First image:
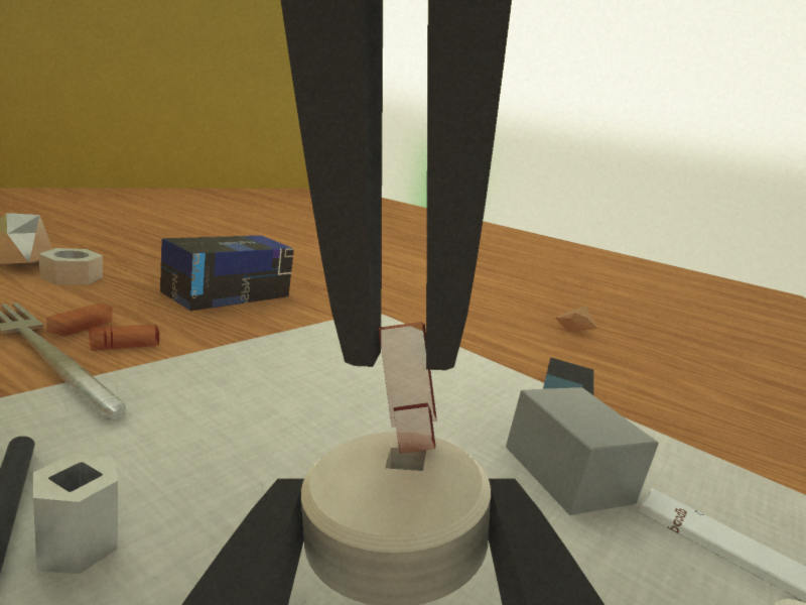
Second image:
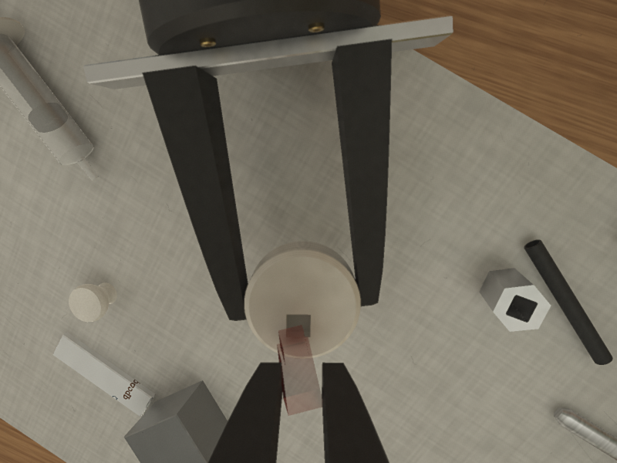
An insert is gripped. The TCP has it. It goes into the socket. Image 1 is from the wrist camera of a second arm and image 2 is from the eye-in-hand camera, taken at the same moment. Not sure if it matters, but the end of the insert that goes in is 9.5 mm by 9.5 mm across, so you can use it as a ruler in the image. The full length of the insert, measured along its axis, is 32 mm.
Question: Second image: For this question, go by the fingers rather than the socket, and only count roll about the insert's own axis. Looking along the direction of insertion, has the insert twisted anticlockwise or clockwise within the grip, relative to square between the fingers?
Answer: anticlockwise

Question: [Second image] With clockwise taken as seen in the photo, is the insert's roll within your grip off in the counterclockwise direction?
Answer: Yes

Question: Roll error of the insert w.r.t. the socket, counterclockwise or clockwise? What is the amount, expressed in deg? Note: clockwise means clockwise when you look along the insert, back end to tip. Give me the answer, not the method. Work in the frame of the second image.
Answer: 12° counterclockwise

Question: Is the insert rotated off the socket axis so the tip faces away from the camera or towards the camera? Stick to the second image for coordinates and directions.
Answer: towards

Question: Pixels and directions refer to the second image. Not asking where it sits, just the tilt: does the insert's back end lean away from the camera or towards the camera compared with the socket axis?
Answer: away

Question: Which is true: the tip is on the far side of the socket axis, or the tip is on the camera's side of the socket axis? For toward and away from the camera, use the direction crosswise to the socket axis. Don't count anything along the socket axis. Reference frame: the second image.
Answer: far side

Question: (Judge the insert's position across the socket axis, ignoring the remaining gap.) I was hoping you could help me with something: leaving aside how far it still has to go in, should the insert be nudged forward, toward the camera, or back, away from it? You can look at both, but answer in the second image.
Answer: forward

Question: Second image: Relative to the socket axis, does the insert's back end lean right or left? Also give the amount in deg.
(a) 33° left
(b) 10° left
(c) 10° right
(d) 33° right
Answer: c
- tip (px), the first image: (416, 445)
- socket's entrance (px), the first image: (406, 458)
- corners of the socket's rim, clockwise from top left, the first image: (390, 447), (426, 449), (423, 471), (384, 468)
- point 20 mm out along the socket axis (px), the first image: (406, 388)
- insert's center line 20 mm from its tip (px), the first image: (406, 371)
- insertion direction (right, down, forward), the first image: [0.00, 0.96, 0.27]
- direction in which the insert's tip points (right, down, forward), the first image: [0.13, 0.99, 0.05]
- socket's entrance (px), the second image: (298, 326)
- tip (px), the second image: (292, 336)
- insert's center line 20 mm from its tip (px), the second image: (299, 374)
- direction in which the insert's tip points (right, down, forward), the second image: [-0.15, -0.41, 0.90]
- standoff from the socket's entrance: 0.0017 m
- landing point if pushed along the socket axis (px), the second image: (292, 334)
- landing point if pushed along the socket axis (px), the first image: (416, 451)
